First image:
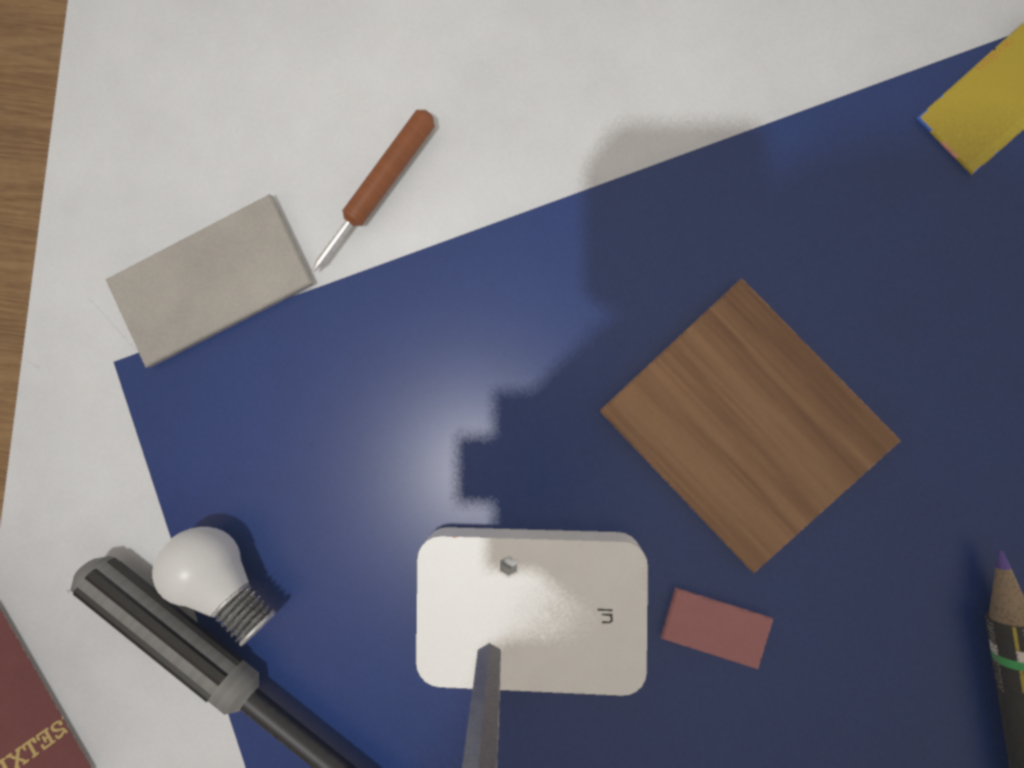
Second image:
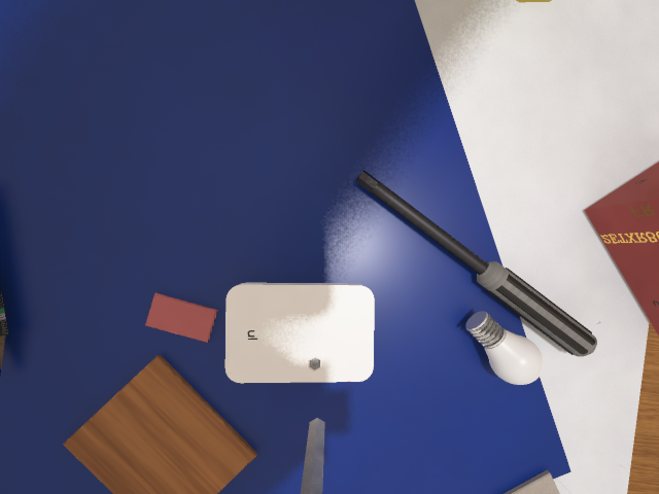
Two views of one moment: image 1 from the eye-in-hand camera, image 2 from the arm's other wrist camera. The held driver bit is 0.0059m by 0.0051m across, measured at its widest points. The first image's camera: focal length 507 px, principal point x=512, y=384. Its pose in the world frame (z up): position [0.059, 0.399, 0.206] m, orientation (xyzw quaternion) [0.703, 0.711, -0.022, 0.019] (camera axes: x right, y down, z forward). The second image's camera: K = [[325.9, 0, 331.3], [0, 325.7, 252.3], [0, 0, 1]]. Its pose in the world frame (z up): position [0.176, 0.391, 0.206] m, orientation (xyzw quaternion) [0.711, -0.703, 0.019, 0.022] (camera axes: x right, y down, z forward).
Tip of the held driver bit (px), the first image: x=489, y=655
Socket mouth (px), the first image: x=508, y=566
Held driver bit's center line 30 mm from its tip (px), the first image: x=480, y=757
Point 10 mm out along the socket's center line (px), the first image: x=506, y=578
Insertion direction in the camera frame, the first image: [0.06, 0.00, 1.00]
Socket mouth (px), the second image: x=315, y=364
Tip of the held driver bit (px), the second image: x=317, y=425
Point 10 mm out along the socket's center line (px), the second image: x=315, y=371
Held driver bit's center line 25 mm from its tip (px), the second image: x=313, y=477
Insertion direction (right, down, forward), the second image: [-0.06, 0.00, 1.00]
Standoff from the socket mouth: 0.0570 m
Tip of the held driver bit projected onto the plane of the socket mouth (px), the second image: x=315, y=366
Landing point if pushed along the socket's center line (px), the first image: x=507, y=563
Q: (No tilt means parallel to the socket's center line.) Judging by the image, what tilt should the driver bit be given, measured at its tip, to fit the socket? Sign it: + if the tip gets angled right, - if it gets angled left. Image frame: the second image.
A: -3°
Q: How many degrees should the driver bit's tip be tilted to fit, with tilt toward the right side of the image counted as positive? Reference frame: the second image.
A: -3°
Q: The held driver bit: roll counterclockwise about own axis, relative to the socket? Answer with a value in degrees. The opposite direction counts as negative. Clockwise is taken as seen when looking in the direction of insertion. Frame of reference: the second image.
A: 1
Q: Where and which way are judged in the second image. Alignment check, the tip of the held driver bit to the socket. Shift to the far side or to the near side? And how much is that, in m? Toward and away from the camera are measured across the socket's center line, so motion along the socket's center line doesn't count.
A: Near side, 0.0011 m
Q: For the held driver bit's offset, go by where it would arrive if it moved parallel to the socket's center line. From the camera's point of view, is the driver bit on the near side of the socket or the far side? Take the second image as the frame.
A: The far side.
